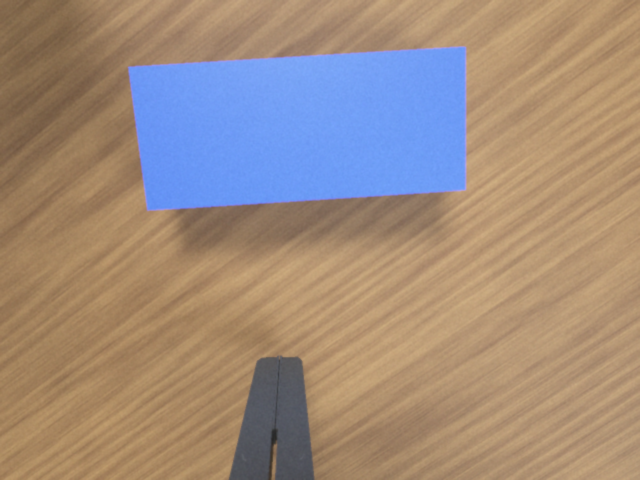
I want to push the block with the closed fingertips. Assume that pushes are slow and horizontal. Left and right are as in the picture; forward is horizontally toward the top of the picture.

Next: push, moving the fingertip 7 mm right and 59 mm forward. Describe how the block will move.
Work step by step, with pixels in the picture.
The push goes from (280, 363) to (304, 156).
In the picture, it goes mostly up.
The center of mass is at (303, 133).
The push's line passes through the center of mass.
Pushing up, through the center of mass, slides it with almost no turn.
Answer: It slides along with almost no turn.

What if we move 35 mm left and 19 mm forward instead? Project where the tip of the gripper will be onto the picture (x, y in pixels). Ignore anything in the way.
(154, 302)
